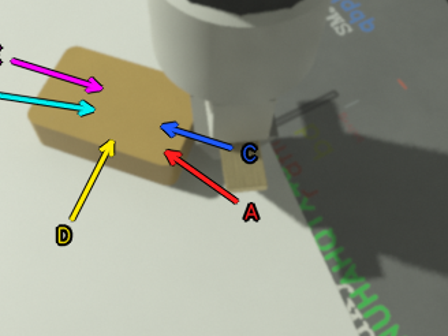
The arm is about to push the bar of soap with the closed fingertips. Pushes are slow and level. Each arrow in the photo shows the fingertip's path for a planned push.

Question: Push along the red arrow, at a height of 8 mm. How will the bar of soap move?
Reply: It slides along with almost no turn.

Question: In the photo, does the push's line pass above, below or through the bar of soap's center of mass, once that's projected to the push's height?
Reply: Through it

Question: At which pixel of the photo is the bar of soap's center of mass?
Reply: (120, 114)

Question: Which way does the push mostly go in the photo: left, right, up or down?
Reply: left
